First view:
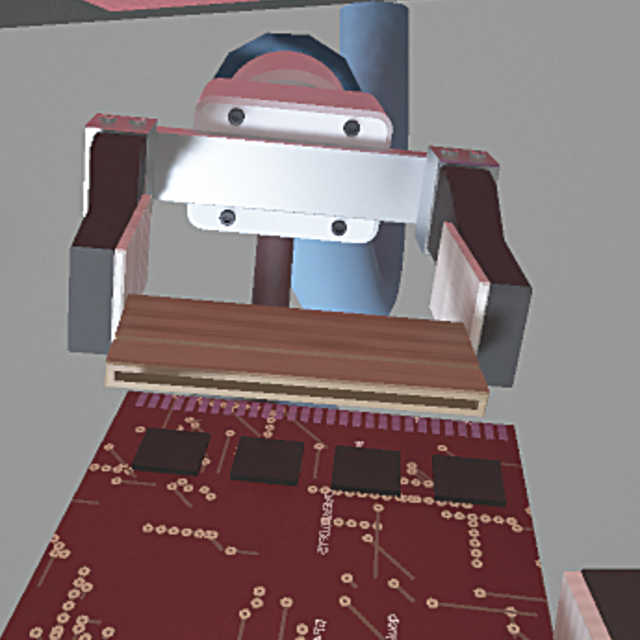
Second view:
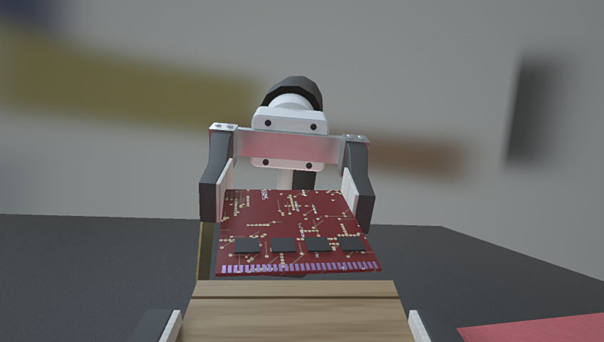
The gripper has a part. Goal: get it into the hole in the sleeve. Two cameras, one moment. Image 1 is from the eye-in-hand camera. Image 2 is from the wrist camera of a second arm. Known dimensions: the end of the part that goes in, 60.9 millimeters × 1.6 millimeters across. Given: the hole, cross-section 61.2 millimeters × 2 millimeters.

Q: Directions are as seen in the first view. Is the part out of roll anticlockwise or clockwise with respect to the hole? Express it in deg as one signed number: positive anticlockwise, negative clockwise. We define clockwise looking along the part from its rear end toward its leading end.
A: 5
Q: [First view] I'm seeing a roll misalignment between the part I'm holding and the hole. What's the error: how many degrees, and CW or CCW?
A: 5° CCW
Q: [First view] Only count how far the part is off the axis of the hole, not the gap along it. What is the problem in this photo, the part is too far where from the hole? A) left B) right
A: B
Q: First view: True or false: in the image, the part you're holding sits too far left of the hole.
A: False
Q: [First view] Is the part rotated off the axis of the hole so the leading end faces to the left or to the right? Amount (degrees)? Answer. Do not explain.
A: Right, 8°
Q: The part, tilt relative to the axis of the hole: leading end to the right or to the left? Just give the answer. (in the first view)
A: Right
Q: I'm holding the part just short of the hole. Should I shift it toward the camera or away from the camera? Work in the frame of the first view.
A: I should shift it away from the camera.
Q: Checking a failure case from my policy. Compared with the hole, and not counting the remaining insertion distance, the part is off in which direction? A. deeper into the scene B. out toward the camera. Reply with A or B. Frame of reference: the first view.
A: B
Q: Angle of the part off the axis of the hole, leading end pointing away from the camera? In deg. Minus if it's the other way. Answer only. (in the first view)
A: 1
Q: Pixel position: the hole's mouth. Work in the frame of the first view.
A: (298,390)
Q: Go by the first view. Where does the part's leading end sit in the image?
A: (316,410)
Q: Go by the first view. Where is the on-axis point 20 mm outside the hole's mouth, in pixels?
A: (301,473)
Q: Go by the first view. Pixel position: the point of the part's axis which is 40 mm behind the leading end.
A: (282,625)
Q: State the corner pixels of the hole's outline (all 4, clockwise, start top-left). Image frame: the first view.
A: (118,371), (475,400), (473,409), (118,381)
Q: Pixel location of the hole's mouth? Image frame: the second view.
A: (295,285)
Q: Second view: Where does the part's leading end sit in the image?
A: (302,272)
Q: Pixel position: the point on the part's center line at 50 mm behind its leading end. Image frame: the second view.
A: (286,201)
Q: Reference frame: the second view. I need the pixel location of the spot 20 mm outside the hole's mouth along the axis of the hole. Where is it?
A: (295,246)
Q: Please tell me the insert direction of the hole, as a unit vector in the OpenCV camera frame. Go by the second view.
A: [0.00, 0.45, -0.90]
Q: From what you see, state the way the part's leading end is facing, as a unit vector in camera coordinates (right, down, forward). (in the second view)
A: [0.14, 0.44, -0.89]
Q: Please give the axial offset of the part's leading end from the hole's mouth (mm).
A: 8.0 mm
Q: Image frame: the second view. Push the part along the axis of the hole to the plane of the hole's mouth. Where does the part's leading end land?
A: (302,289)
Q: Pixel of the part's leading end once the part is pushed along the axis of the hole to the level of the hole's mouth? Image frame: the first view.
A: (314,381)
